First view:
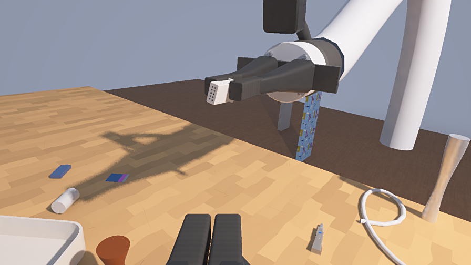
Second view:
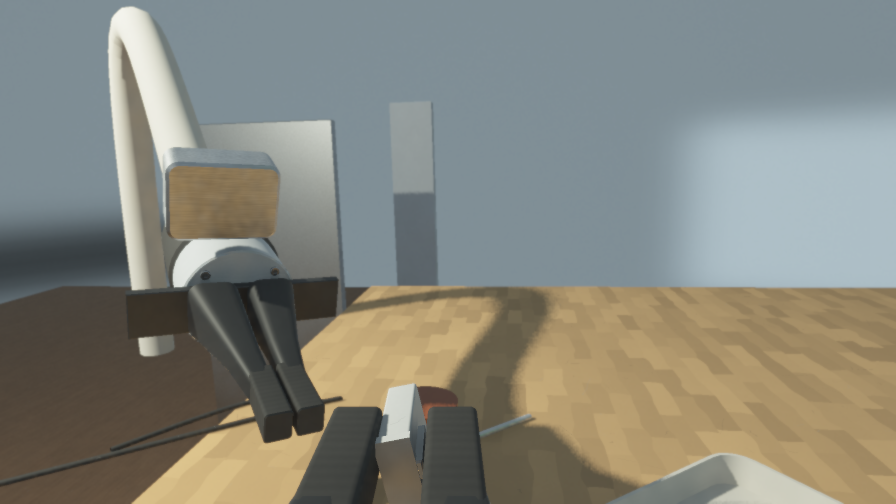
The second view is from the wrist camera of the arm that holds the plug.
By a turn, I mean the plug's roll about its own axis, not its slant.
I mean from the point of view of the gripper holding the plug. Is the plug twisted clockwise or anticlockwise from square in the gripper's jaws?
anticlockwise
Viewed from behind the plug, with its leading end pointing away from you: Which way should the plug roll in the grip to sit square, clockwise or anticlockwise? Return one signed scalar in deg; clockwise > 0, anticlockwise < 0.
12
